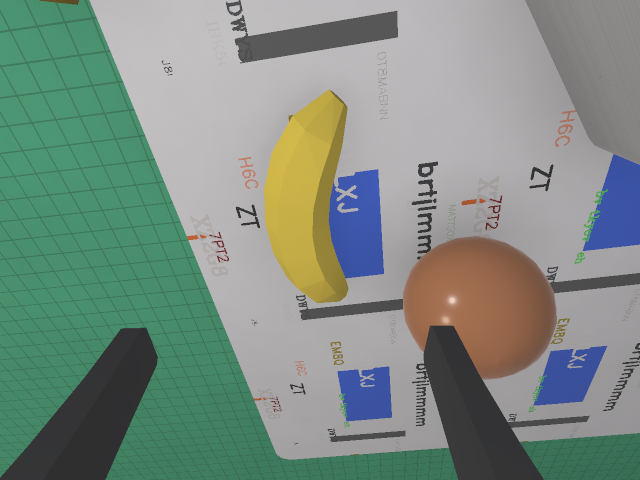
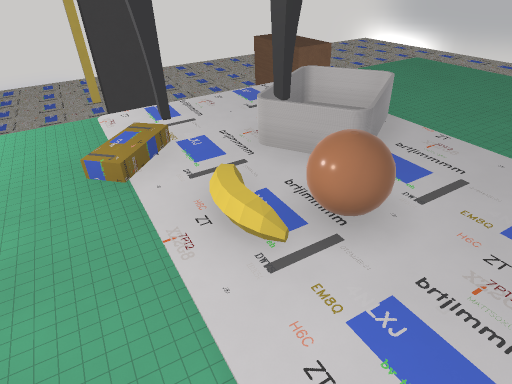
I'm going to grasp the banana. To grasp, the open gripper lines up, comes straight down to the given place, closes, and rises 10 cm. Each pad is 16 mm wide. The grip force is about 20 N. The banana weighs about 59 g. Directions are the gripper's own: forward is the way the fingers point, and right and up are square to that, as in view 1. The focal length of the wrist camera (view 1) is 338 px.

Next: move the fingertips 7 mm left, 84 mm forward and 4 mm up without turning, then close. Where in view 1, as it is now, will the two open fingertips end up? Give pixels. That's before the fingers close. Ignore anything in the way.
[204, 209] and [369, 208]

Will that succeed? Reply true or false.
true

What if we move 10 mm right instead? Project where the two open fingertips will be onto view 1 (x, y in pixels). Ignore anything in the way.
[184, 342] and [458, 340]

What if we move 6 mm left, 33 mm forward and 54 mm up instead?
[130, 138] and [405, 135]
